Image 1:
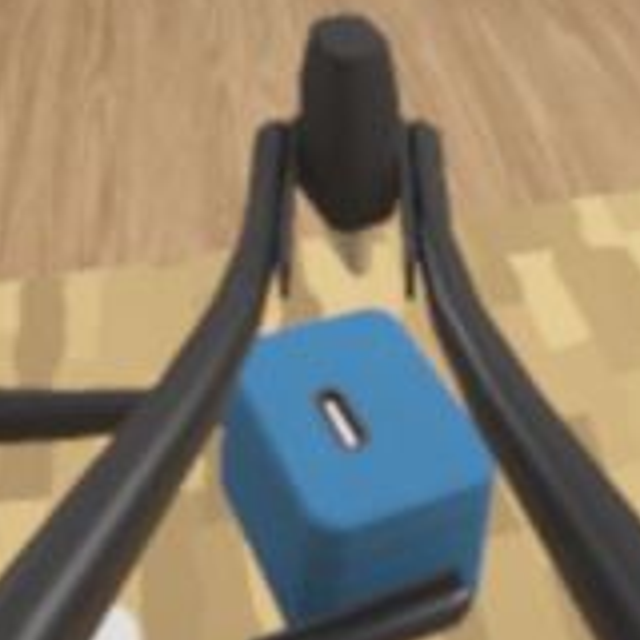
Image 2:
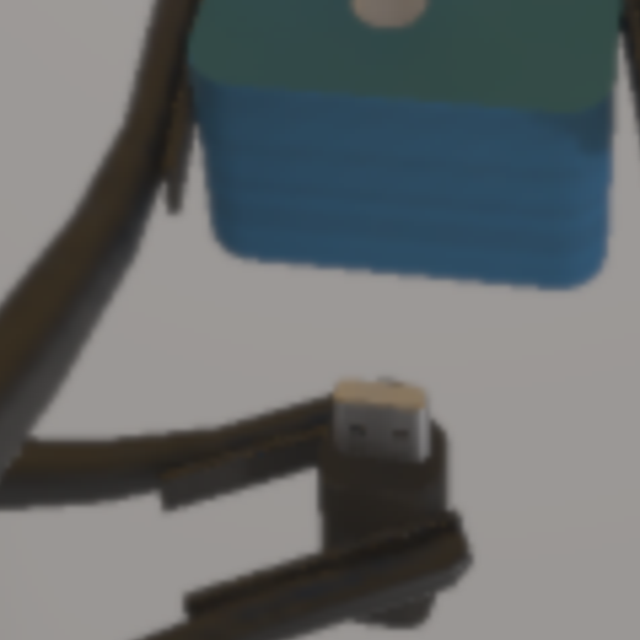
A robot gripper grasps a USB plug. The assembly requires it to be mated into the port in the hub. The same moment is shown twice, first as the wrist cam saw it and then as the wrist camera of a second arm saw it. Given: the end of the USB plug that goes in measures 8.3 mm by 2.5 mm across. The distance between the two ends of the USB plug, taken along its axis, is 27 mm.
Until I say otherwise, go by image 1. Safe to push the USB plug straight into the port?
Not yet. Tilt the USB plug's back end 3.7 degrees to the right and 2.1 degrees further from the camera, pivoting on its tip. Shift the USB plug 0.9 mm to the right and 2.6 mm further from the camera. Then slide it straight in.
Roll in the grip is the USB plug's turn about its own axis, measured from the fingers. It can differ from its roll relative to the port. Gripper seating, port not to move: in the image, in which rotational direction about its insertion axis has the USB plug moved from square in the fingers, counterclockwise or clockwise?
Counterclockwise
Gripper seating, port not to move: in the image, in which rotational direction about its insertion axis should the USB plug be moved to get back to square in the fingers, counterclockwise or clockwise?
Clockwise
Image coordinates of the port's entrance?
(341, 417)
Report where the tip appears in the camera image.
(347, 254)
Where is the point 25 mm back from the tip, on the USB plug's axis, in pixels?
(348, 51)
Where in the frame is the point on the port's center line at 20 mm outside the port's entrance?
(354, 273)
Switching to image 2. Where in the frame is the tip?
(380, 392)
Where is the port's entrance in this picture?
(397, 179)
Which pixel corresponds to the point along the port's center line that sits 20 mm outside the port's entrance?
(404, 341)
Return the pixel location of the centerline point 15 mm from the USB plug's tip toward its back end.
(384, 508)
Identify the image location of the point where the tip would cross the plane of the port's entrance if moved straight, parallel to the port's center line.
(369, 198)
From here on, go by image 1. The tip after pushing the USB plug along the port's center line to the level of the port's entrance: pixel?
(331, 434)
